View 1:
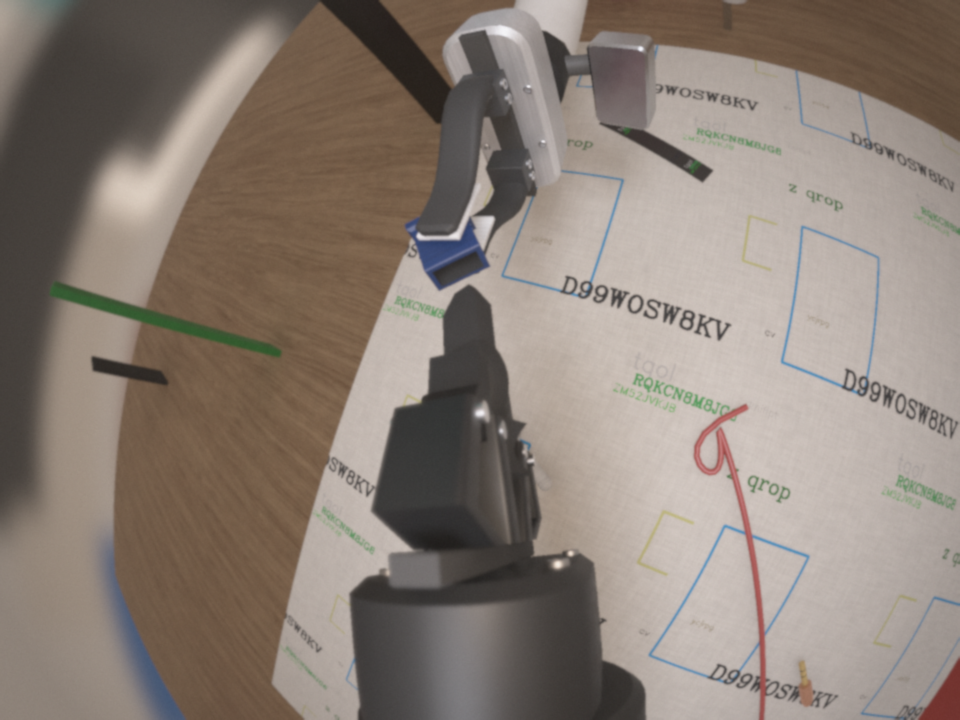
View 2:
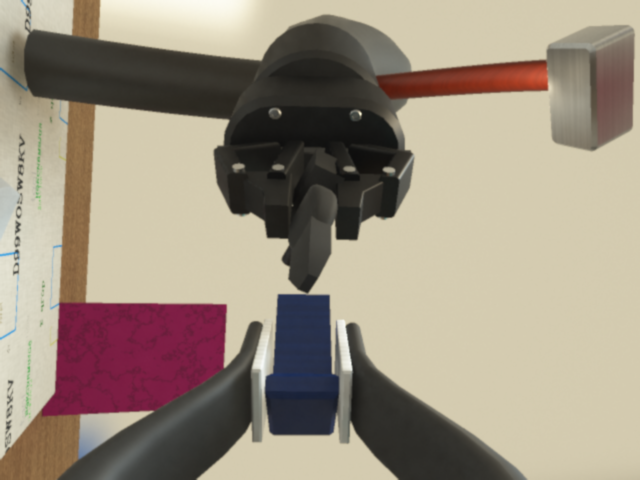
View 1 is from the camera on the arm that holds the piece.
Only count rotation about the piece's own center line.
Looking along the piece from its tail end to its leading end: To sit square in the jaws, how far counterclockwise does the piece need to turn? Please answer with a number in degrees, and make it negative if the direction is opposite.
-26
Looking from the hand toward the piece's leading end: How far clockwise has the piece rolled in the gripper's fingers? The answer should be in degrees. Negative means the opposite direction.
-26
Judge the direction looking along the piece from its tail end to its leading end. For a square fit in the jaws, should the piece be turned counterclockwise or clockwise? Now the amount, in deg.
clockwise, 26°
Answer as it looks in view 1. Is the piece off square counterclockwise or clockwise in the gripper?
counterclockwise
